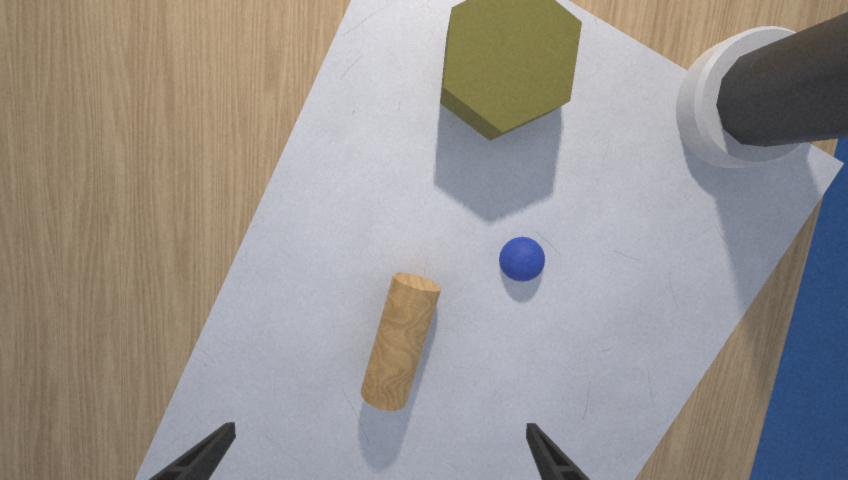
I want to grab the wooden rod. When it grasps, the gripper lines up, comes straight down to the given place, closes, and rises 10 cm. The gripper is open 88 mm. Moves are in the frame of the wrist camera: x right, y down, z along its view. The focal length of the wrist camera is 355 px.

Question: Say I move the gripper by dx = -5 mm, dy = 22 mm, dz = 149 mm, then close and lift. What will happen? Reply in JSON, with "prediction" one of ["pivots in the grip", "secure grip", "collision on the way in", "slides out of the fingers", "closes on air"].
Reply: {"prediction": "secure grip"}

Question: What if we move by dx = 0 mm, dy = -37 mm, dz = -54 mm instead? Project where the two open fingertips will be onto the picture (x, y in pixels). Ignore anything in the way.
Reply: (45, 373) and (625, 375)

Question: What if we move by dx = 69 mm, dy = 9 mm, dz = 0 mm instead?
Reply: (463, 459) and (750, 458)

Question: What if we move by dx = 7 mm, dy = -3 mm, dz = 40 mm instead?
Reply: (303, 371) and (515, 372)
